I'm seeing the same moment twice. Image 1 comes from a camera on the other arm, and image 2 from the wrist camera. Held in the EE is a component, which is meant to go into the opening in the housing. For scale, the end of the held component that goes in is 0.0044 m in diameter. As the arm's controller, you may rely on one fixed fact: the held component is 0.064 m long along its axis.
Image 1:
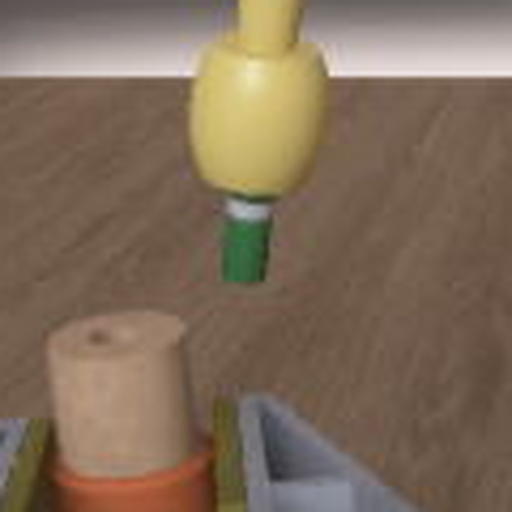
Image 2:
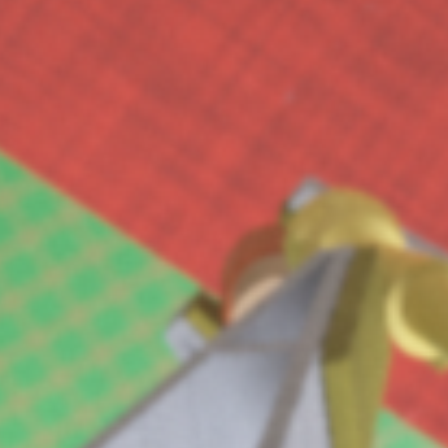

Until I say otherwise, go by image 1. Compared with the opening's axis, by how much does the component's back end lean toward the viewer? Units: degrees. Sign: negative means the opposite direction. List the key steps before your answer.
If it were straight, the component would be seen about 73° from end-on
It's seen about 66° from end-on
Its back end leans 73 - 66 = 7° toward the viewer, so its tip points away from the viewer
Answer: 7
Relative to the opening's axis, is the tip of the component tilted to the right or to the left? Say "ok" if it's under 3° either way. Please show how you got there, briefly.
Tip at (243, 275)
20 mm back along its center line: (263, 77)
If it were straight, that would be at (220, 71)
The difference has a component of 40.4 px to the right
At about 10.83 px/mm, that's 40.4 / 10.83 = 3.7 mm
Its back end leans asin(3.7 / 20) = 11° that way, so its tip points to the left
Answer: left
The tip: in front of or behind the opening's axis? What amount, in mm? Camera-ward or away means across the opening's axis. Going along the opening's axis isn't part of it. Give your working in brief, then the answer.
Image 1: tip at (243, 275), opening at (115, 335)
Image 2: tip at (306, 220), opening at (282, 327)
Let g be the gap along the axis, d the offset away from image 1's camera, and s the offset to the right in image 1
s ≈ 12.7 mm
In image 1 it looks 4.0 mm out along the axis: 0.95 g + 0.32 d - 0.02 s = 4.0
In image 2 it looks -12.9 mm out along the axis: 0.31 g - 0.69 d - 0.66 s = -12.9
Solving: g = 2.0 mm, d = 7.4 mm
Answer: behind, 7.4 mm
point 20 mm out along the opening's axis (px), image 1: (87, 123)
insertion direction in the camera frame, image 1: [0.12, 0.96, 0.25]
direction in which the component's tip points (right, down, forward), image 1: [-0.07, 0.92, 0.38]
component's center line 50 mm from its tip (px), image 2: (445, 316)
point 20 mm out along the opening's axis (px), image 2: (287, 381)
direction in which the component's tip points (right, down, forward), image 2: [-0.35, -0.08, 0.93]
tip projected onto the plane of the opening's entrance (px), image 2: (305, 217)
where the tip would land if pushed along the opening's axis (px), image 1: (245, 294)
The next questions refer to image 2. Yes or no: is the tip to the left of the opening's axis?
no
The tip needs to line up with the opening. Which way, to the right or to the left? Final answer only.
left
